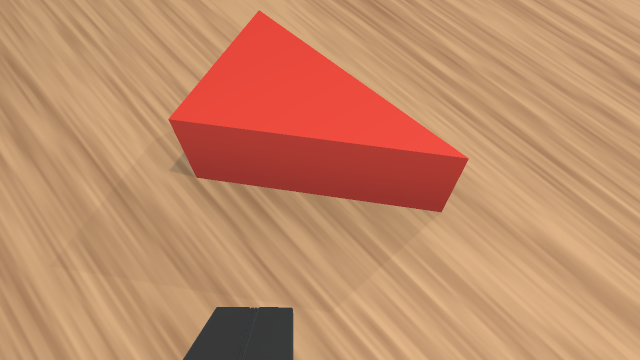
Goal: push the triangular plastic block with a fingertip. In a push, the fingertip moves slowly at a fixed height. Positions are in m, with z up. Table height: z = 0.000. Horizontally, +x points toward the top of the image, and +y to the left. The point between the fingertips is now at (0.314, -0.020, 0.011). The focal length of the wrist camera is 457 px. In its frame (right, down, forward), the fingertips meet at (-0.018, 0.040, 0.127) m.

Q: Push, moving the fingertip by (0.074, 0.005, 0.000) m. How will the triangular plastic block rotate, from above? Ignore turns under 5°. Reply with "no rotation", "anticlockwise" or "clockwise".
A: clockwise

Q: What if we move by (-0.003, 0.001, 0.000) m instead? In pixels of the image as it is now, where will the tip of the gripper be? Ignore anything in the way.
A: (251, 334)
